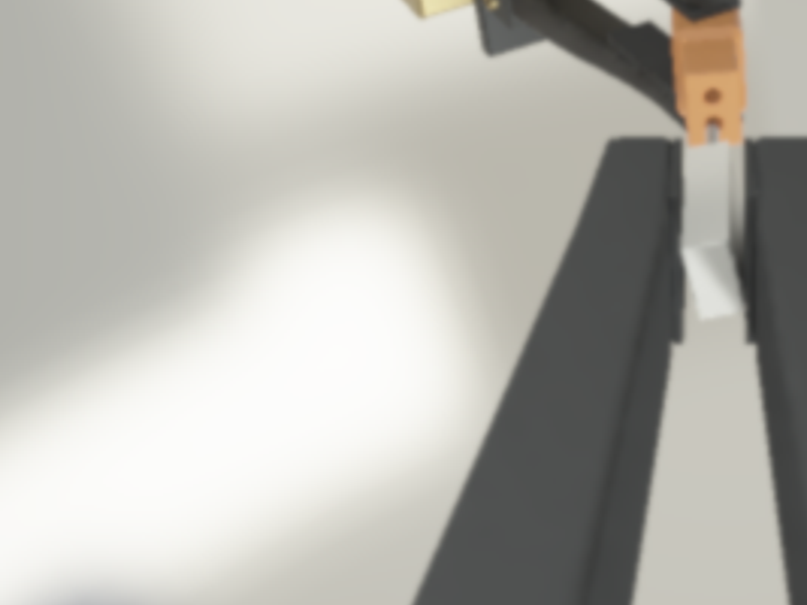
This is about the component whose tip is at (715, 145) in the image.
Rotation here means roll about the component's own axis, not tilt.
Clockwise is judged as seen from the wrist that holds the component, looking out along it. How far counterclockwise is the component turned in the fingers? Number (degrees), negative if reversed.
12
